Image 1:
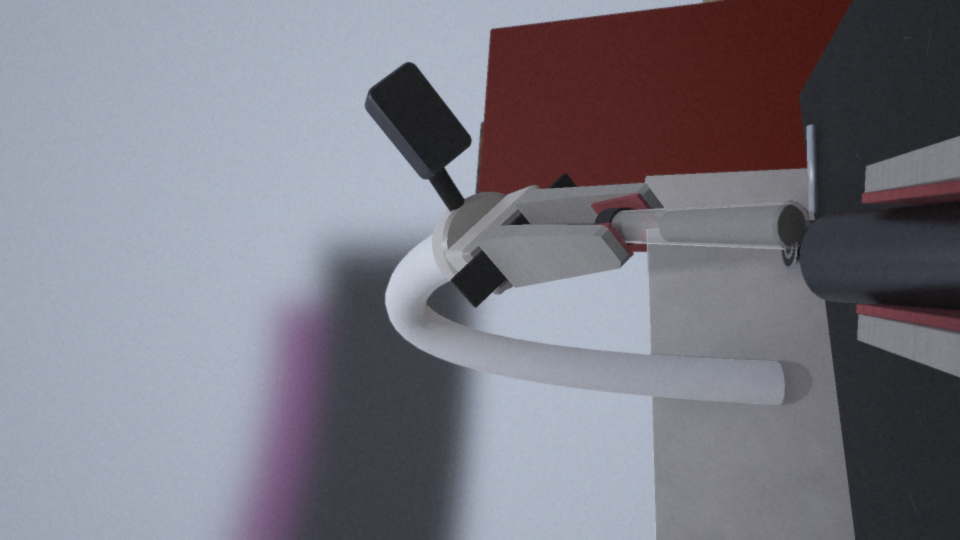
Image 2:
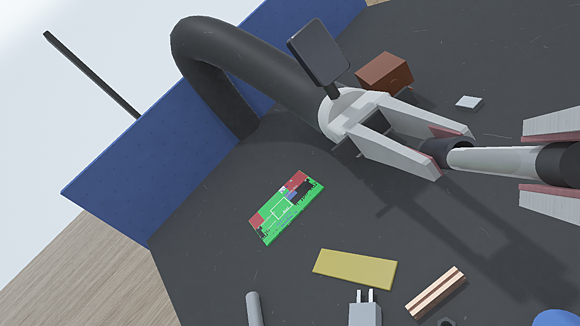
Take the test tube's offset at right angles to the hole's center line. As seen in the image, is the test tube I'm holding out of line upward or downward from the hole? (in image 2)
downward
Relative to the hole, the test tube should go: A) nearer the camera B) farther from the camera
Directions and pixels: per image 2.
B
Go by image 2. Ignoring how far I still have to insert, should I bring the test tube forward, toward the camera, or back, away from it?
I should bring it back.
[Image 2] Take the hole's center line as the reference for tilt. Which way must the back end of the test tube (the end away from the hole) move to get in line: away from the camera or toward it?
Away from the camera
